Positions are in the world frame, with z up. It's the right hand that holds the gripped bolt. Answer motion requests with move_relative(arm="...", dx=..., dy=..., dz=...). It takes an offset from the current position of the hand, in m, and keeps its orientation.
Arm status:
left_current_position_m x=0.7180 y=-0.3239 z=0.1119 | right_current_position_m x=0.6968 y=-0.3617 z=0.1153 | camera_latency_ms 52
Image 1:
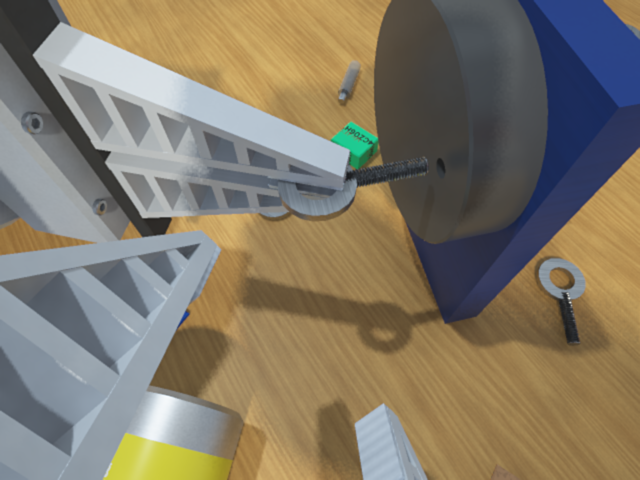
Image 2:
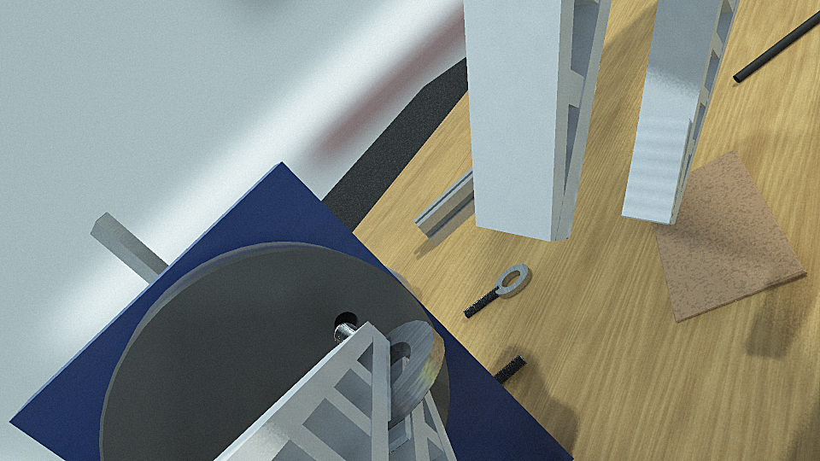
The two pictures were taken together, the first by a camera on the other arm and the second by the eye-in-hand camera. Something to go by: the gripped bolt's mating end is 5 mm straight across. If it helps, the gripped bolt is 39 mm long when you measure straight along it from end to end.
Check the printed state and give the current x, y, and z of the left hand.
x=0.7180 y=-0.3239 z=0.1119
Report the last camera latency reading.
52 ms
